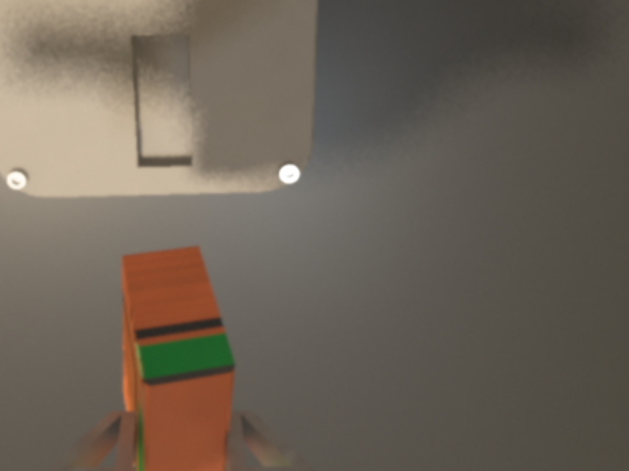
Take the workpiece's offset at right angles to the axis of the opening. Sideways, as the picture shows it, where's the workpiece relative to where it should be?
Too far right

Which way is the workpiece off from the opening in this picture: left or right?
right

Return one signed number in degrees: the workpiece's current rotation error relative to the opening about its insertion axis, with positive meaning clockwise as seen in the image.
2

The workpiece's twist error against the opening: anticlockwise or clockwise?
The twist error is clockwise.

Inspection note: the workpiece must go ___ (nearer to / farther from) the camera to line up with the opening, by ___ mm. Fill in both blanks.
Nearer to, 15.8 mm

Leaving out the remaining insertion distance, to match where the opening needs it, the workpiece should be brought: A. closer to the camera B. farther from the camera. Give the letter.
A

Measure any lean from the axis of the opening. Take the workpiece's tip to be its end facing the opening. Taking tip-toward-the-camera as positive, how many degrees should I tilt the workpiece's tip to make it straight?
-10 degrees

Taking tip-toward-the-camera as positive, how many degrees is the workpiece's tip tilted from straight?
10 degrees

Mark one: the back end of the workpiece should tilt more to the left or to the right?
left

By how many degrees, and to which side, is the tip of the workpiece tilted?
13° to the left
